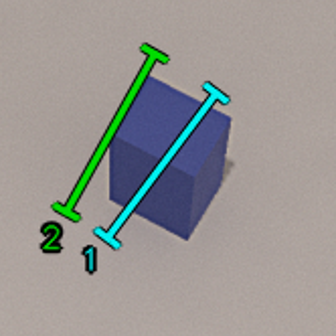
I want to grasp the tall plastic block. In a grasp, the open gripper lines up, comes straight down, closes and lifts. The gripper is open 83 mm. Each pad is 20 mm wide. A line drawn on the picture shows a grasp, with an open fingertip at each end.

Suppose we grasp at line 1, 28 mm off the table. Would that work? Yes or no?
Yes
